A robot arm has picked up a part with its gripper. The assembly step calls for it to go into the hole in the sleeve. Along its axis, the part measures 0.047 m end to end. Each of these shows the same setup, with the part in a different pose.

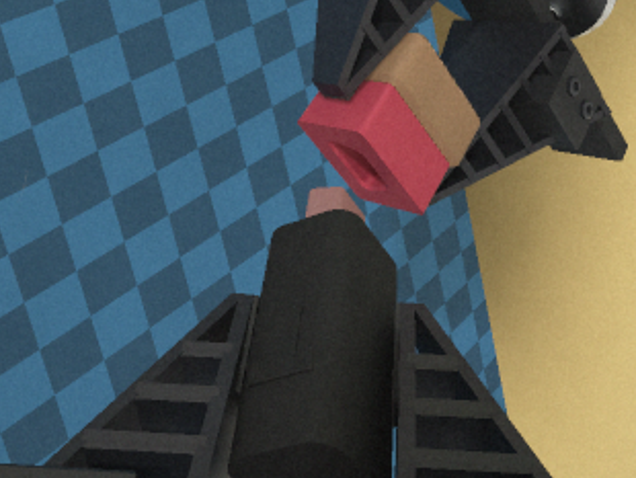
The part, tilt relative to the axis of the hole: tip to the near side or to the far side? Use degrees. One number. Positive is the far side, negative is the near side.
26
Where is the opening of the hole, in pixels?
(359, 168)
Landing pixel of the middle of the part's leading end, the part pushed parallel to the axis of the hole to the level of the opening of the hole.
(365, 165)

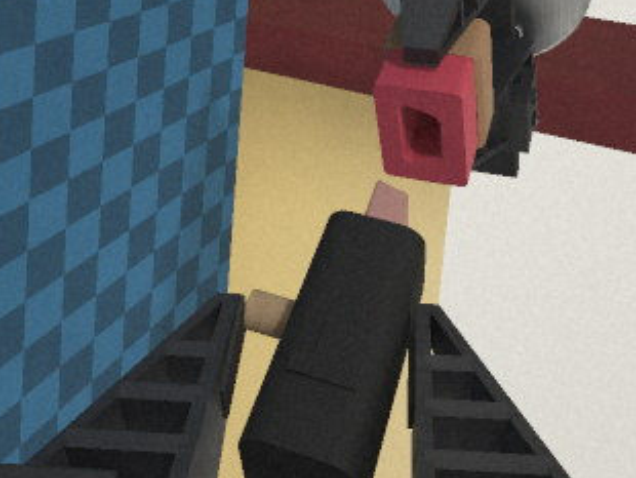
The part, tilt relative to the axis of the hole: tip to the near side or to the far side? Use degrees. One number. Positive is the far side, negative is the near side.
-3
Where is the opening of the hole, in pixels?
(420, 136)
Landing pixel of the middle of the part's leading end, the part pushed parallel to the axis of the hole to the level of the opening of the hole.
(419, 130)

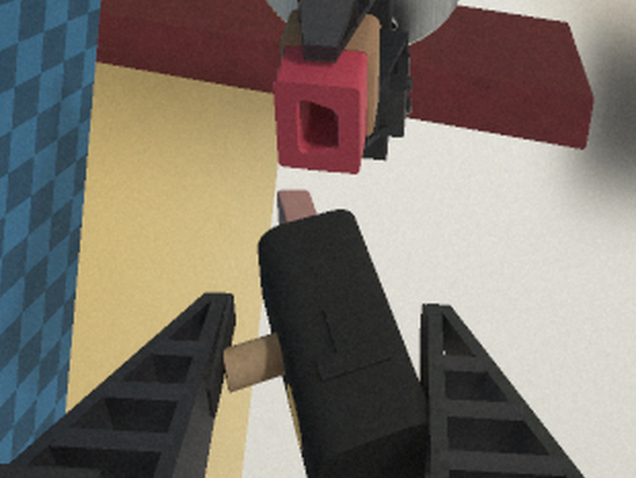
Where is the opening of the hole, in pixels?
(317, 129)
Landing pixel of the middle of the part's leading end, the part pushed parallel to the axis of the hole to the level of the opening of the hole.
(318, 112)

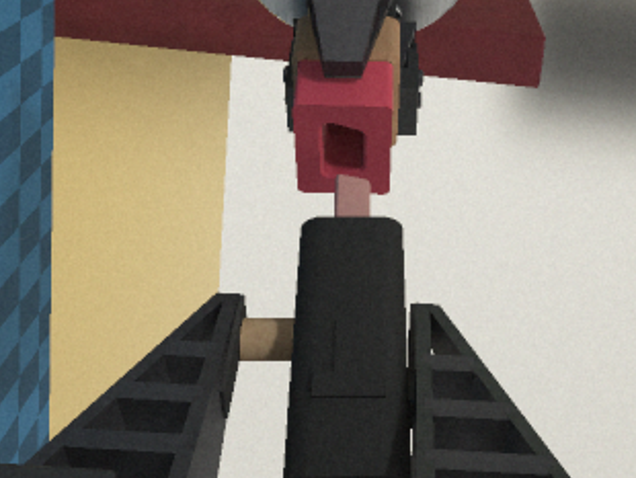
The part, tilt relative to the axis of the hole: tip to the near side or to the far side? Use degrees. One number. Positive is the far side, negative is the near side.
-5
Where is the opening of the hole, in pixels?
(343, 151)
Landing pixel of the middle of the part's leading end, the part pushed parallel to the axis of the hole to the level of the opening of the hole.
(354, 156)
